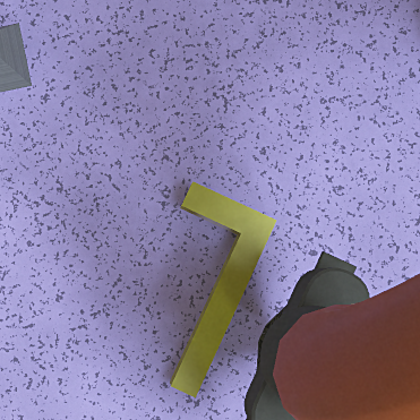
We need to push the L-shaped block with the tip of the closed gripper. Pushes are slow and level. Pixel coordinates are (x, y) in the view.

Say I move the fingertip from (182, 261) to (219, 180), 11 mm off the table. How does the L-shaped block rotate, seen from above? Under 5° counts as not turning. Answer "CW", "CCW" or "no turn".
CW
